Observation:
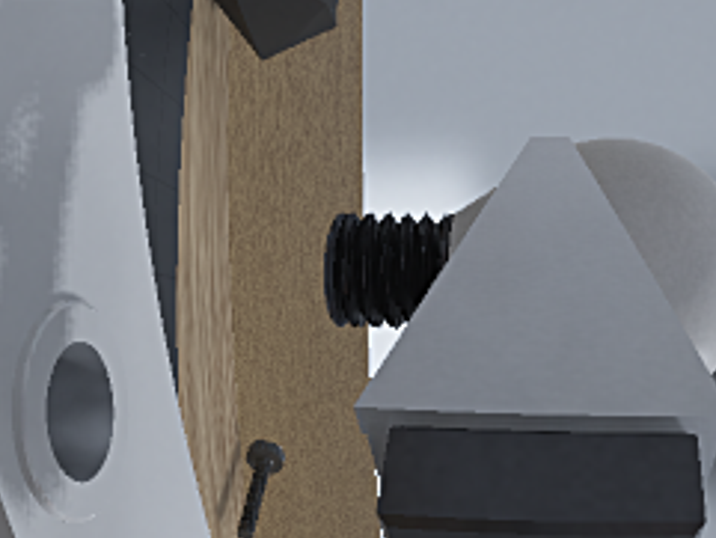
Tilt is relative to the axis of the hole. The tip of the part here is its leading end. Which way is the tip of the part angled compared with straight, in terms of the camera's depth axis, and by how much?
Away from the camera, 3°
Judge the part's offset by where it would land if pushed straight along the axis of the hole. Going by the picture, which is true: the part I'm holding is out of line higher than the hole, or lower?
higher
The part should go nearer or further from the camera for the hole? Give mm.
Nearer, 18 mm.
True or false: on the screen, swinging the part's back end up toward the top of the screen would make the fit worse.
False
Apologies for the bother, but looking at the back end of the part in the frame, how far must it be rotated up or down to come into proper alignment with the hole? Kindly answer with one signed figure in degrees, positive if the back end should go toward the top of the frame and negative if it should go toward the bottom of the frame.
+4°
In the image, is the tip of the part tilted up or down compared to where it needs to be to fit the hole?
up
